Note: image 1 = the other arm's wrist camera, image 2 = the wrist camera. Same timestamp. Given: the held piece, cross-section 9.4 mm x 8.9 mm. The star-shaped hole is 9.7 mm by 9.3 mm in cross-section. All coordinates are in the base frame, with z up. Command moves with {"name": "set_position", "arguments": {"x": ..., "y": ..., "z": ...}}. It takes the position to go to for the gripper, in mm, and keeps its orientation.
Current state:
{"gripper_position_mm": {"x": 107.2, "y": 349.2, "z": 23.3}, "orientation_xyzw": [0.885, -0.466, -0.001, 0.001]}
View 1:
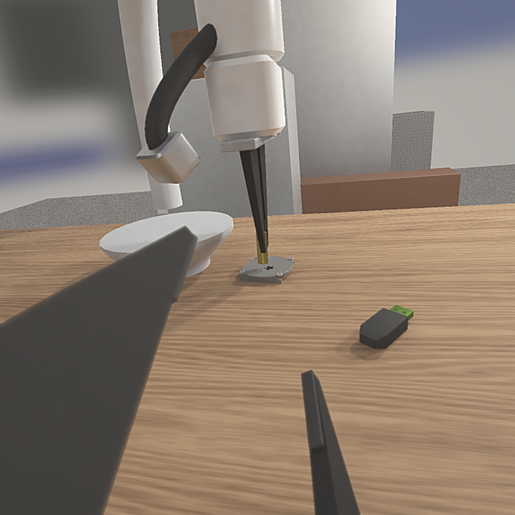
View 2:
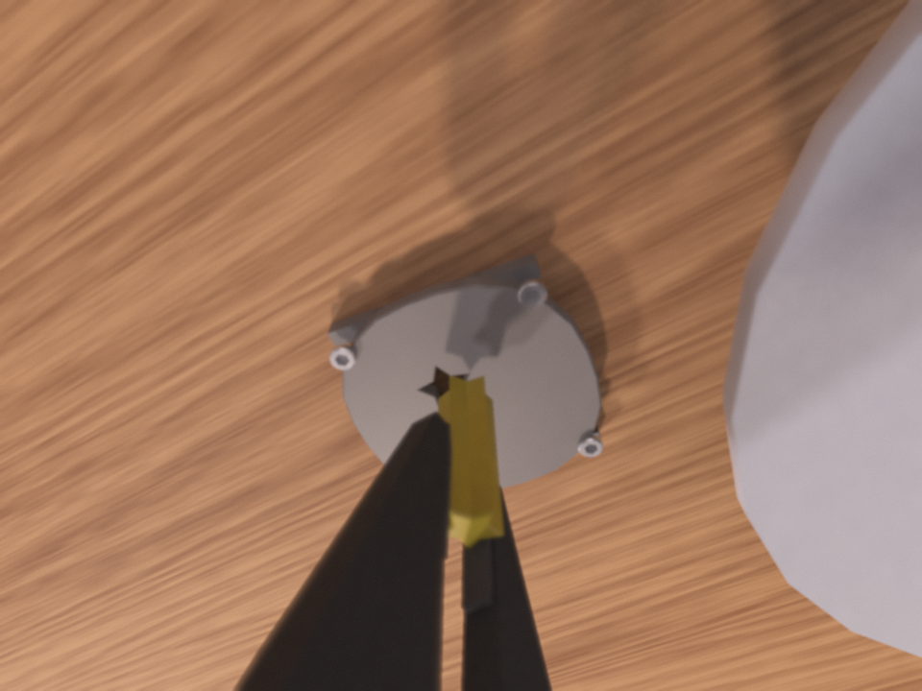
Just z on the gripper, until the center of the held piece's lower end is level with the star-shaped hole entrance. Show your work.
Now at {"x": 107.2, "y": 349.2, "z": 23.3}
Move by {"x": 0.0, "y": 0.0, "z": -4.9}
x: 107.2 + 0.0 = 107.2
y: 349.2 + 0.0 = 349.2
z: 23.3 - 4.9 = 18.4
So: {"name": "set_position", "arguments": {"x": 107.2, "y": 349.2, "z": 18.4}}

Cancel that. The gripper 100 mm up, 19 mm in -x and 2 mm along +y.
{"name": "set_position", "arguments": {"x": 88.2, "y": 351.2, "z": 123.3}}
